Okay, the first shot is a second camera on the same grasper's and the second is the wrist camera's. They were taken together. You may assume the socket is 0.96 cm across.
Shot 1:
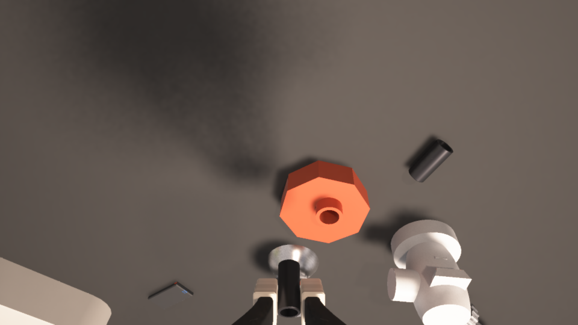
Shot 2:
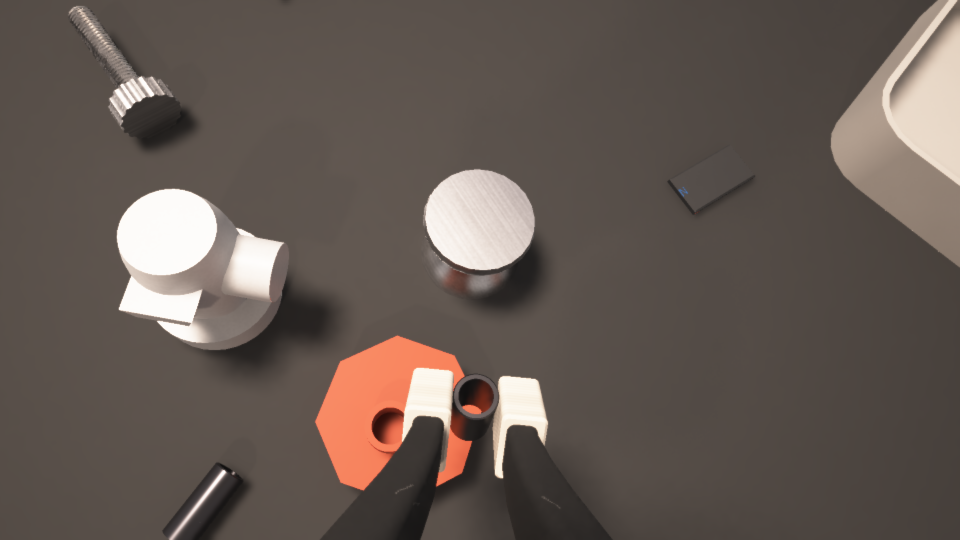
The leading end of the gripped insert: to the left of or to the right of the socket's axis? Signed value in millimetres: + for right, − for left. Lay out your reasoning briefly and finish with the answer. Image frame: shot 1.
Tip at (289, 265), socket at (329, 217)
Gap along the axis ≈ 29.7 mm
Pushed straight in, it lands at (292, 215)
Its miss has a component of 37.0 px left
Scale that way ≈ 2.07 px/mm
Offset = 37.0 / 2.07 = 17.9 mm
Answer: -17.9

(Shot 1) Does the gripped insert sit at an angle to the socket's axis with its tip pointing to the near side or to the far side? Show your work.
If it were straight, the gripped insert would be seen about 52° from end-on
It's seen about 58° from end-on
Its rear end leans 58 - 52 = 6° to the far side, so its tip points to the near side
Answer: Near side

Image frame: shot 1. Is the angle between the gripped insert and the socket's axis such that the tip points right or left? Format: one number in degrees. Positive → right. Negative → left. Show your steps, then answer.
Tip at (289, 265)
20 mm back along its center line: (289, 311)
If it were straight, that would be at (286, 308)
The difference has a component of 2.7 px right
At about 2.63 px/mm, that's 2.7 / 2.63 = 1.0 mm
Its rear end leans asin(1.0 / 20) = 3° that way, so its tip points left
Answer: -3

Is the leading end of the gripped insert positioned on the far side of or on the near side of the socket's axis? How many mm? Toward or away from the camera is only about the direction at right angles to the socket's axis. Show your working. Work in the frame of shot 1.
Tip at (289, 265), socket at (329, 217)
Gap along the axis ≈ 29.7 mm
Pushed straight in, it lands at (292, 215)
Its miss has a component of 0.7 px to the near side
Scale that way ≈ 1.49 px/mm
Offset = 0.7 / 1.49 = 0.5 mm
Answer: 0.5 mm to the near side
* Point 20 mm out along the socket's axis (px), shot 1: (330, 249)
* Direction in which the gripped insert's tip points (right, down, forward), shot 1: [0.00, -0.68, 0.74]
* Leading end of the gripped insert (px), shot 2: (469, 420)
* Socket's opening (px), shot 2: (389, 425)
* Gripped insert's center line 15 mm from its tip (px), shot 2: (474, 403)
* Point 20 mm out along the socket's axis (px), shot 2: (388, 417)
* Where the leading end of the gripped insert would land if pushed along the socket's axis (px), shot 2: (457, 432)

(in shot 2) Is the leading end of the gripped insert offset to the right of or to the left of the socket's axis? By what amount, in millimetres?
17.8 mm right

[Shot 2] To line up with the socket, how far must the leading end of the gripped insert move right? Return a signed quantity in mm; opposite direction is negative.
-17.8
